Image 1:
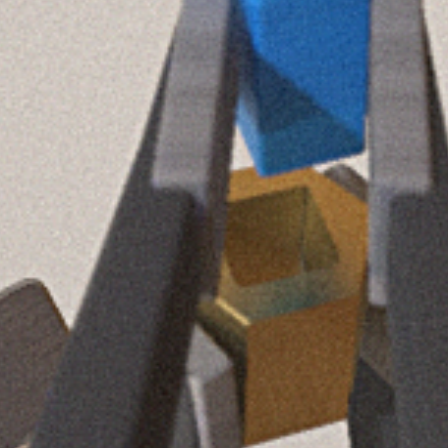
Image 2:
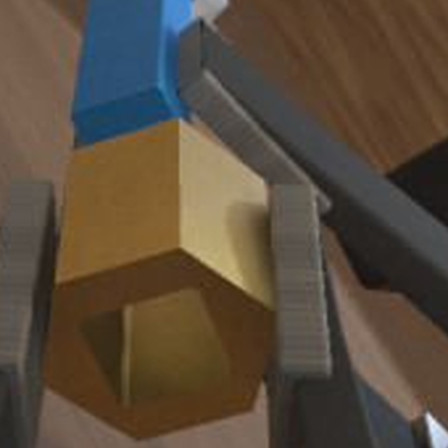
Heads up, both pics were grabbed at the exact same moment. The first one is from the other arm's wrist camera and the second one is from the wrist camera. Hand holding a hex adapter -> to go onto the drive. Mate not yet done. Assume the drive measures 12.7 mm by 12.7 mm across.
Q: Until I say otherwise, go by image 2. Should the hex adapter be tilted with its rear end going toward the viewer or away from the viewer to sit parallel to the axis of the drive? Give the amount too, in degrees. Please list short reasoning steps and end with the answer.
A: Leading end at (158, 210)
20 mm back along its center line: (158, 314)
If it were straight, that would be at (154, 320)
The difference has a component of 6.5 px toward the viewer
At about 6.94 px/mm, that's 6.5 / 6.94 = 0.9 mm
Its rear end leans asin(0.9 / 20) = 3° that way, so its leading end points away from the viewer
Final answer: away, 3°
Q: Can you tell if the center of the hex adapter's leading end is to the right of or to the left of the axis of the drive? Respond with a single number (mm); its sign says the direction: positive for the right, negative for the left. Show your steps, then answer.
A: Leading end at (158, 210), drive at (131, 138)
Gap along the axis ≈ 15.3 mm
Pushed straight on, it lands at (161, 141)
Its miss has a component of 30.2 px to the right
Scale that way ≈ 7.61 px/mm
Offset = 30.2 / 7.61 = 4.0 mm
Final answer: 4.0
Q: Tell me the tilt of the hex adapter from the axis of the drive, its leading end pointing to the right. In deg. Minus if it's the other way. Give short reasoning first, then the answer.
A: Leading end at (158, 210)
20 mm back along its center line: (158, 314)
If it were straight, that would be at (154, 320)
The difference has a component of 2.9 px to the right
At about 9.24 px/mm, that's 2.9 / 9.24 = 0.3 mm
Its rear end leans asin(0.3 / 20) = 1° that way, so its leading end points to the left
Final answer: -1
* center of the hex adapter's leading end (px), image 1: (273, 234)
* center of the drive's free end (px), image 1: (297, 128)
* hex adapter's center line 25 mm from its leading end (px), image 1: (268, 355)
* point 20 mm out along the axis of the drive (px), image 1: (297, 242)
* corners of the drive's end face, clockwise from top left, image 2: (67, 113), (159, 85), (192, 163), (104, 188)
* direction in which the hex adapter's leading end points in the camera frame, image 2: [-0.01, -0.56, 0.83]
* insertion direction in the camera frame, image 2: [0.01, -0.60, 0.80]
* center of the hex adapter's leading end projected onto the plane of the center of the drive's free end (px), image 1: (271, 145)
